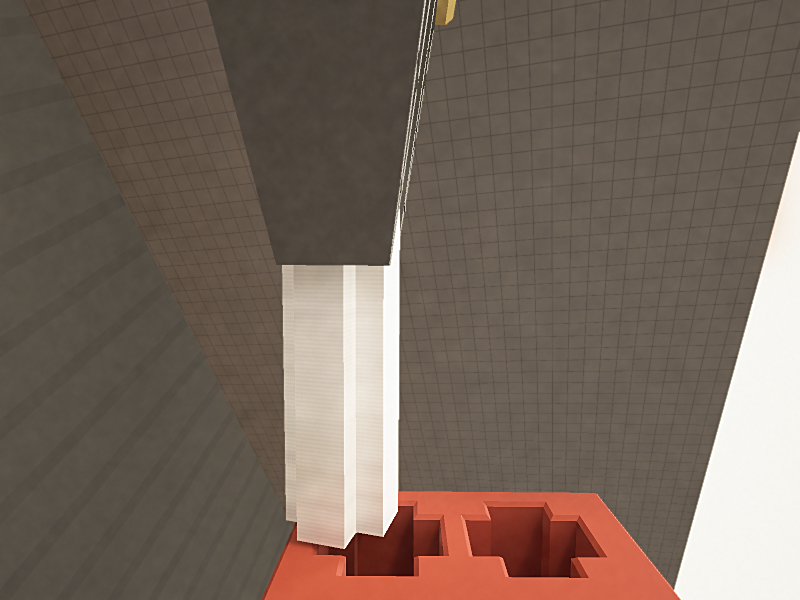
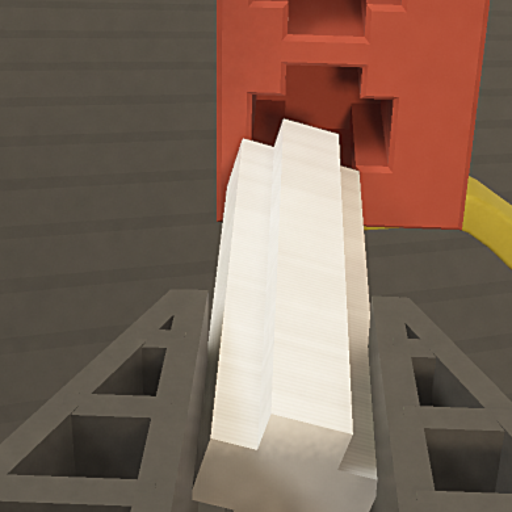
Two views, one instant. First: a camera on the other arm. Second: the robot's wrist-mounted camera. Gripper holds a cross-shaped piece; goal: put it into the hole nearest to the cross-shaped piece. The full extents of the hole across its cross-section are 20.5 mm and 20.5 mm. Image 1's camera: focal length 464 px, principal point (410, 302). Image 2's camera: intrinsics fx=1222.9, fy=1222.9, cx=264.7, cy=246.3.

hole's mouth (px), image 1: (382, 532)
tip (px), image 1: (343, 515)
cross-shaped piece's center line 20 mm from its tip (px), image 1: (342, 406)
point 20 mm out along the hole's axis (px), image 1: (382, 419)
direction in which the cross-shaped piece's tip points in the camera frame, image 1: [-0.01, 1.00, 0.09]
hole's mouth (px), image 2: (321, 133)
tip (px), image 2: (292, 179)
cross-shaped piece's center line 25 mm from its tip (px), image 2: (290, 267)
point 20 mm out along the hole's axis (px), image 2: (322, 198)
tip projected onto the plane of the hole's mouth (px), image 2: (292, 176)
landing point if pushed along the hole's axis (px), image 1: (343, 520)
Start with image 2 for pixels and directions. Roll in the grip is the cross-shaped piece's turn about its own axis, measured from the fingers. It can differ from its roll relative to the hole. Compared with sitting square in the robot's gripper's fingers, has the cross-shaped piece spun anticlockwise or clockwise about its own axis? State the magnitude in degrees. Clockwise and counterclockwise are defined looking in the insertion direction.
15° clockwise
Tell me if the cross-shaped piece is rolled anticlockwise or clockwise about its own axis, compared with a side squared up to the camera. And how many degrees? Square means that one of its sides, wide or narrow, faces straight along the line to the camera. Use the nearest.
16° clockwise
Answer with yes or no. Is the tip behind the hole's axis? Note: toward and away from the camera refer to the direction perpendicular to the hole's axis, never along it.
yes
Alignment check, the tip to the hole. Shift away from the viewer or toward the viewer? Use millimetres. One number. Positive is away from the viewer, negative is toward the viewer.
-7.1
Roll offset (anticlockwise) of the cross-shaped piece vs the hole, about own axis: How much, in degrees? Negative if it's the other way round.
-15
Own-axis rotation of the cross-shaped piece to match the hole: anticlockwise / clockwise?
anticlockwise
